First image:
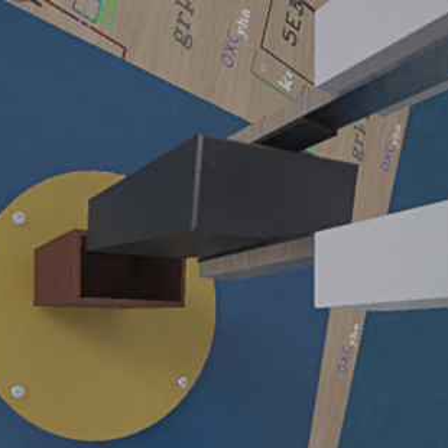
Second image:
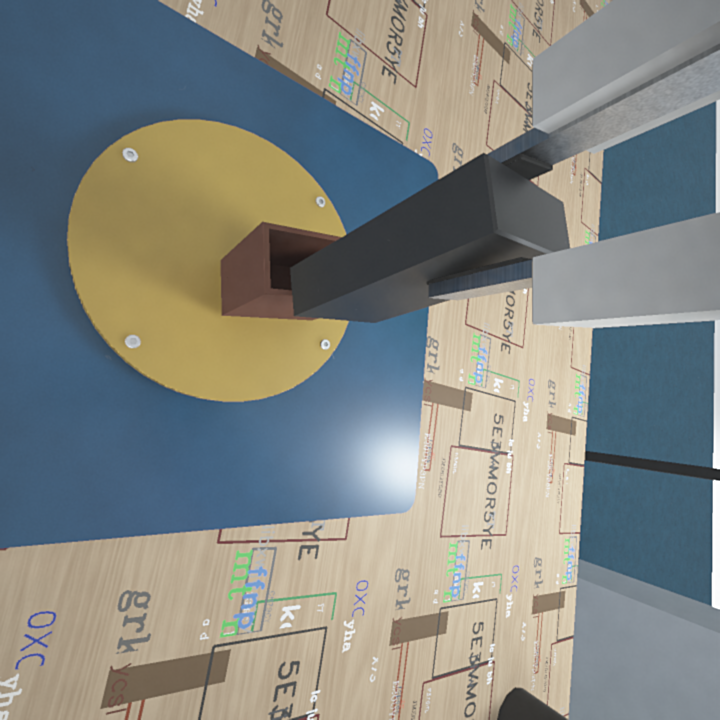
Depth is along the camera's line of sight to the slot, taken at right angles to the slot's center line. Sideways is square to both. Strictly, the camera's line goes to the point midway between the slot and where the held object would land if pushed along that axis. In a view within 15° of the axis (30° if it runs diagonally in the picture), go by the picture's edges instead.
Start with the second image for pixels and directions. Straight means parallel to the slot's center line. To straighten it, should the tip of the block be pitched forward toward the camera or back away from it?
The tip should be pitched back away from the camera.
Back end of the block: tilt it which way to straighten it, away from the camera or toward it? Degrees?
Toward the camera, 8°
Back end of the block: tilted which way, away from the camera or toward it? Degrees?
Away from the camera, 8°
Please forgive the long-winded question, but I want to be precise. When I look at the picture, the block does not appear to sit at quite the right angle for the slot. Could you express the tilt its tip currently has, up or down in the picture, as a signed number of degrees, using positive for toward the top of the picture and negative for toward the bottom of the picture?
-2°
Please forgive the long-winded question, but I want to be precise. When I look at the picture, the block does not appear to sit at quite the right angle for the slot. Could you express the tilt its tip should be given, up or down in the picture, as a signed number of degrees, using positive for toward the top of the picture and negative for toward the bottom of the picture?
+2°
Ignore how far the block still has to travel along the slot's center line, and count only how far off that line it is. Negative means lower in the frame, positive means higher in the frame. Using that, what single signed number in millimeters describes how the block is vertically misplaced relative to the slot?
-14.4 mm
